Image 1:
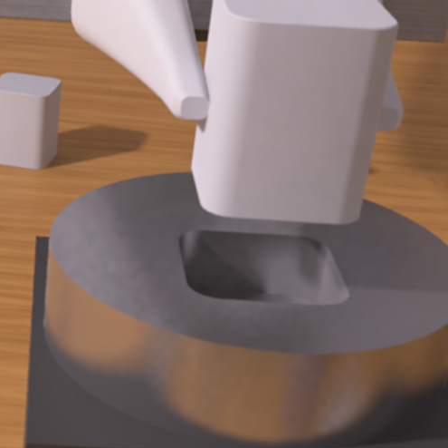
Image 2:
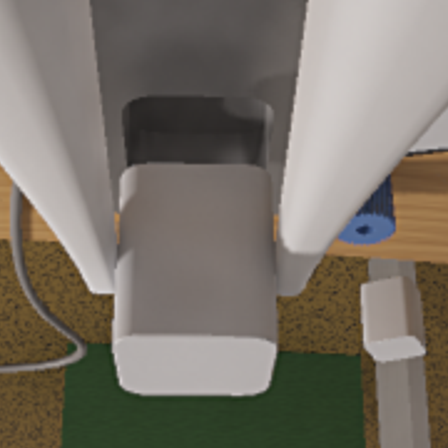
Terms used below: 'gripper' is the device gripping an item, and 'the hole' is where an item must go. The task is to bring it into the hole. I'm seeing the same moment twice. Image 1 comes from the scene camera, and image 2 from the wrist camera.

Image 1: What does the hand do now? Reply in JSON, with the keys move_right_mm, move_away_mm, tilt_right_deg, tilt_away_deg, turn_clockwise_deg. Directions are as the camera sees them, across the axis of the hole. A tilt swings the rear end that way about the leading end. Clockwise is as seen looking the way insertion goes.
{"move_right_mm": 0.1, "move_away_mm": -0.2, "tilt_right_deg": 0, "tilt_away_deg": 0, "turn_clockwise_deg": 0}
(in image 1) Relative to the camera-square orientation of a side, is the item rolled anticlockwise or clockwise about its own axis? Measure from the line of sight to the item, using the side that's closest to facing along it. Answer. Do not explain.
Anticlockwise
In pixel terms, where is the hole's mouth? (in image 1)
[260, 265]
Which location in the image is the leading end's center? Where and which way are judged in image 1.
[271, 191]
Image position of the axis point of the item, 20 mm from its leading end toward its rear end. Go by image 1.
[291, 73]
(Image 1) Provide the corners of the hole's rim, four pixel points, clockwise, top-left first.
[175, 228], [323, 237], [355, 306], [189, 297]
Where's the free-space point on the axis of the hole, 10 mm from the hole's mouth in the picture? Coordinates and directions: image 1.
[269, 211]
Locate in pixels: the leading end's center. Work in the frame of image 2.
[196, 203]
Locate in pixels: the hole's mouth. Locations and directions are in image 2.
[197, 141]
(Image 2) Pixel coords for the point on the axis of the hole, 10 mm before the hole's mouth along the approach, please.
[196, 187]
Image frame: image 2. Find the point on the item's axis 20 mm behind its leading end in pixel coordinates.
[195, 306]
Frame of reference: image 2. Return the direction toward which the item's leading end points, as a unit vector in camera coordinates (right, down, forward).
[0.01, -0.94, 0.35]
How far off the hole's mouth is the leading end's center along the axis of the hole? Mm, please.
13.6 mm
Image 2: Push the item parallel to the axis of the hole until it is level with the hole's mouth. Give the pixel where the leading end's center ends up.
[196, 141]
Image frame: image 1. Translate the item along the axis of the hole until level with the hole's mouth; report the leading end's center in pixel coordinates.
[259, 265]
